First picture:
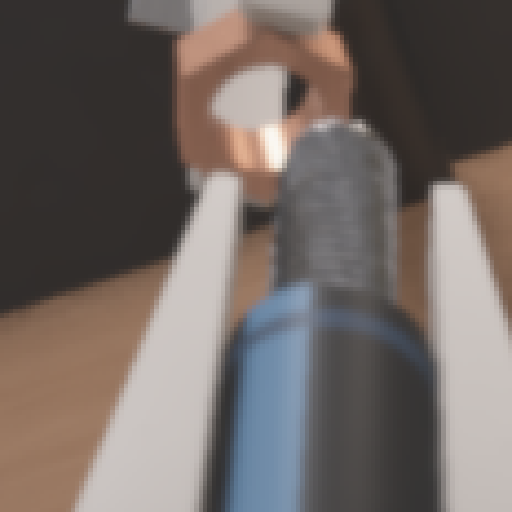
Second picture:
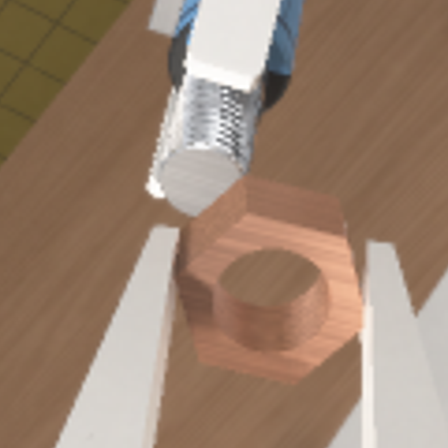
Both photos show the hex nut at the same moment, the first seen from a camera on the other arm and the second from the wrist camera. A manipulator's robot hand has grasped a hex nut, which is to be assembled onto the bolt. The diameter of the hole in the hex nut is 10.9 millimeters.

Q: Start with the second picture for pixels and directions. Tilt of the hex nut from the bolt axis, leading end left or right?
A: left

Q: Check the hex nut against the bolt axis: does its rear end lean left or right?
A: right

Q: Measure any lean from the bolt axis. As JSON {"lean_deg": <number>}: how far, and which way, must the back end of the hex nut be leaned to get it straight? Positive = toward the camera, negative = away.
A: {"lean_deg": -9}

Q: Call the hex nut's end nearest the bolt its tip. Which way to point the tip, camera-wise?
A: Toward the camera.

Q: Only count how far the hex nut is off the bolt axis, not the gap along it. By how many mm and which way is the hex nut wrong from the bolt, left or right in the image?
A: 8.1 mm right

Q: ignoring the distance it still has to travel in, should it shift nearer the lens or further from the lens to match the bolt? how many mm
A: further from the lens, 6.1 mm
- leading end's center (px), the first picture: (266, 118)
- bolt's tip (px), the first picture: (337, 168)
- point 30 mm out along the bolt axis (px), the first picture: (344, 0)
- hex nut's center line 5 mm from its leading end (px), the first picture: (261, 96)
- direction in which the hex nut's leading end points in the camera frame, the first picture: [0.12, 0.38, -0.92]
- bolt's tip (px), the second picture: (201, 183)
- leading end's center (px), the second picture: (267, 256)
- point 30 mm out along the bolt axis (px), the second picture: (159, 359)
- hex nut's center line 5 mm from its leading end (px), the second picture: (269, 282)
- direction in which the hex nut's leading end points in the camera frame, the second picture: [0.00, -0.39, 0.92]
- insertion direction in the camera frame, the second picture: [0.14, -0.51, 0.85]
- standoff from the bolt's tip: 1.92 cm
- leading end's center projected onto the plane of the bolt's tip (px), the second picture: (284, 151)
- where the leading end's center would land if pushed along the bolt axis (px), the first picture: (253, 236)

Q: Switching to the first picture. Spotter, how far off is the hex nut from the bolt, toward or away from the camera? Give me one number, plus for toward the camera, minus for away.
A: -7.6 mm

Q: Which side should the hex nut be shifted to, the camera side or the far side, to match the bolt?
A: The camera side, 7.6 mm.
